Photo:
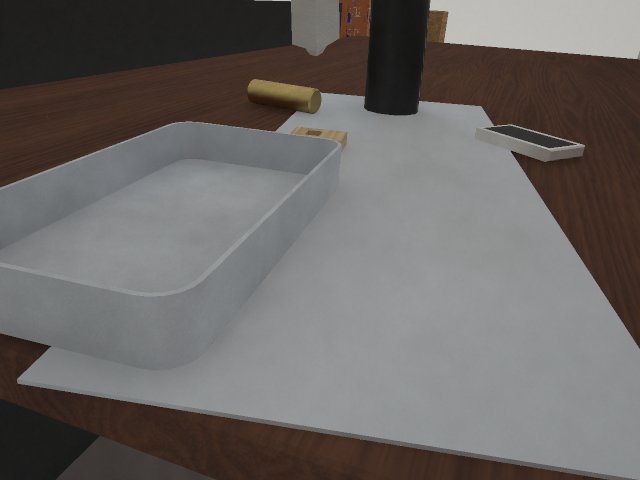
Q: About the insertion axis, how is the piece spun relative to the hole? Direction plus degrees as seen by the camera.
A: CW 25°

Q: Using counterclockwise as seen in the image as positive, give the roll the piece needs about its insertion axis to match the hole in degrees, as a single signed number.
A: 25

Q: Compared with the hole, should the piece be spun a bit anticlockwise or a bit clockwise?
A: anticlockwise

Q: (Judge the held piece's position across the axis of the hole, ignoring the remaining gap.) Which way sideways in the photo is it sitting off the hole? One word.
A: left

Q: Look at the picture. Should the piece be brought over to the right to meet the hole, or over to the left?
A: right

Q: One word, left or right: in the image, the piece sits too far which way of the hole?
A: left

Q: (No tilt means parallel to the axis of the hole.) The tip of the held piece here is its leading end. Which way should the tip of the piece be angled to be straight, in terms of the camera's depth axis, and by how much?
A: Toward the camera, 19°

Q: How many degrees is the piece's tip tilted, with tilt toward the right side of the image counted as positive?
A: 4°

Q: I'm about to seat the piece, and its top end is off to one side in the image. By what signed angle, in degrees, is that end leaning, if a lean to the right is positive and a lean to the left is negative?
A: -4°
